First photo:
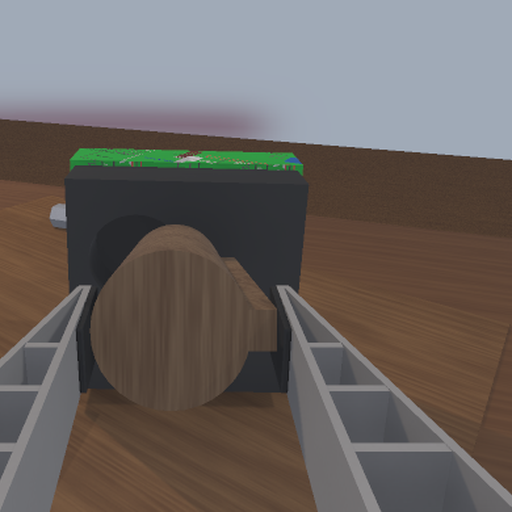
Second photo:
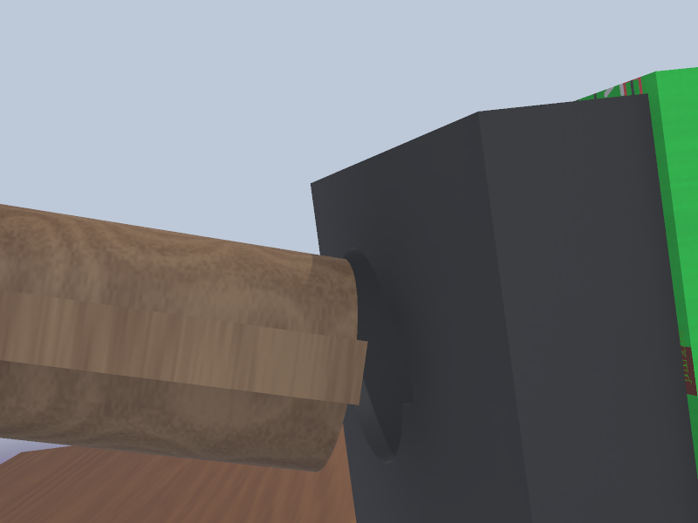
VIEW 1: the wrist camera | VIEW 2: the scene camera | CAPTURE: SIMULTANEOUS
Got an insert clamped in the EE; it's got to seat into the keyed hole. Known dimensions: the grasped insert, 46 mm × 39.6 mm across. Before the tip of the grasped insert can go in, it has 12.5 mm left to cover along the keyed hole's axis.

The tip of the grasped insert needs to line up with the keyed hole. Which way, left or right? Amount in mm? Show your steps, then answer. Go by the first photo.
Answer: Leading end at [175, 269], keyed hole at [136, 260]
Gap along the axis ≈ 12.5 mm
Pushed straight in, it lands at [175, 257]
Its miss has a component of 38.1 px right
Scale that way ≈ 2.16 px/mm
Offset = 38.1 / 2.16 = 17.6 mm
Final answer: 17.6 mm left
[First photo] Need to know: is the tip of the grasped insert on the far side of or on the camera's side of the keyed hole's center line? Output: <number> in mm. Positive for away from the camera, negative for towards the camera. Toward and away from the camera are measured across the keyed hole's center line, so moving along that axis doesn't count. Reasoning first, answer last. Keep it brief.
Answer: The first photo: leading end at [175, 269], keyed hole at [136, 260]
The second photo: leading end at [326, 363], keyed hole at [367, 354]
Let g be the gap along the axis, d the offset away from the first photo's camera, and s the offset to the right in the first photo
s ≈ 17.6 mm
In the first photo it looks 0.6 mm out along the axis: 0.41 g + 0.91 d - 0.08 s = 0.6
In the second photo it looks 7.7 mm out along the axis: 0.97 g + 0.05 d - 0.24 s = 7.7
Solving: g = 12.5 mm, d = -3.4 mm
Final answer: -3.4
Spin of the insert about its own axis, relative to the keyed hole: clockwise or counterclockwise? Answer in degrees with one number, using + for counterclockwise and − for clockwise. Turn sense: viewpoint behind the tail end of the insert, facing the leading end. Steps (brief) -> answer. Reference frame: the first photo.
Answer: Across its leading end, its midline runs from [122, 269] to [227, 269]
Matched to the keyed hole, that would run from [122, 268] to [227, 270]
So it's rolled about 1° counterclockwise
Final answer: 1
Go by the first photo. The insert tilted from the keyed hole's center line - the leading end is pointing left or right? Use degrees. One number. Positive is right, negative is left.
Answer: 2
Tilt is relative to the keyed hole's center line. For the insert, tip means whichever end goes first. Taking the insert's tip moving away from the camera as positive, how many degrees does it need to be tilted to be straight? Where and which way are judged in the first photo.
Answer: -16°
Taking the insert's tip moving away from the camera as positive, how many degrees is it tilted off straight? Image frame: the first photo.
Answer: 16°
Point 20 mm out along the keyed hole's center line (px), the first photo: [132, 279]
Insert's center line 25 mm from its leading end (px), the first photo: [174, 278]
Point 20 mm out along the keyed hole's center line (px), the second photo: [272, 370]
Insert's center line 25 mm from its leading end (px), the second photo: [192, 345]
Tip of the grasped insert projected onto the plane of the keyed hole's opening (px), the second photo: [390, 353]
